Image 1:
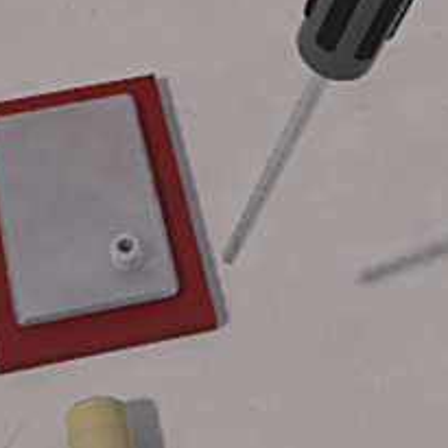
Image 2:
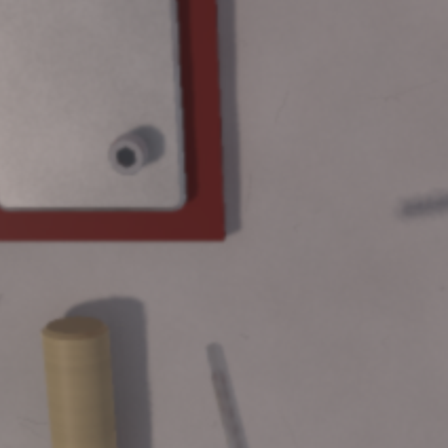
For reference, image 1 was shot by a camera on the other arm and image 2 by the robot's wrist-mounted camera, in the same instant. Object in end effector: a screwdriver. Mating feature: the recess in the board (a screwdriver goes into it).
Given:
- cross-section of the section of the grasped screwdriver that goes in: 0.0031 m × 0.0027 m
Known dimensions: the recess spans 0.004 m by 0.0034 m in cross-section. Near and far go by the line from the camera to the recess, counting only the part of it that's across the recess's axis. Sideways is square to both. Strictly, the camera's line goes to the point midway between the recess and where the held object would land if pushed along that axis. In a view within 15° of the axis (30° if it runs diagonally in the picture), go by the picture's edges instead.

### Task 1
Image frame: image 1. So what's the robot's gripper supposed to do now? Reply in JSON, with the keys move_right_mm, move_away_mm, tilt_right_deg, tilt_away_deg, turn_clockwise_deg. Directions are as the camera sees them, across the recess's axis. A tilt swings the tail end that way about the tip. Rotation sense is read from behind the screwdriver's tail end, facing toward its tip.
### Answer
{"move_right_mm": -20.8, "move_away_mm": 23.0, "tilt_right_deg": -12, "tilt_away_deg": 7, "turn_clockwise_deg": 0}
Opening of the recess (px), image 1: (125, 245)
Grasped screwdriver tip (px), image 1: (229, 257)
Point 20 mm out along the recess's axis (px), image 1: (120, 194)
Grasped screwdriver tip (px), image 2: (214, 349)
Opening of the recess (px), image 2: (126, 157)
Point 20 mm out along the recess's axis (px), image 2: (109, 181)
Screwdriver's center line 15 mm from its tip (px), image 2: (224, 392)
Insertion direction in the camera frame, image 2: [0.00, -0.45, 0.90]
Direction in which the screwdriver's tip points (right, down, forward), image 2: [-0.19, -0.57, 0.80]
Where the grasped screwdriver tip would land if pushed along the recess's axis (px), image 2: (227, 297)
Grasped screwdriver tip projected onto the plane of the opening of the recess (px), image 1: (229, 333)

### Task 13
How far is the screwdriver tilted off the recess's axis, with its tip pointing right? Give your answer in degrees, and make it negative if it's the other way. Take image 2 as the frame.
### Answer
-13.6

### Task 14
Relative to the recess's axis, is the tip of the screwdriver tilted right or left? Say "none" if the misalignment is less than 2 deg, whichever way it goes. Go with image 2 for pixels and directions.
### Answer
Left
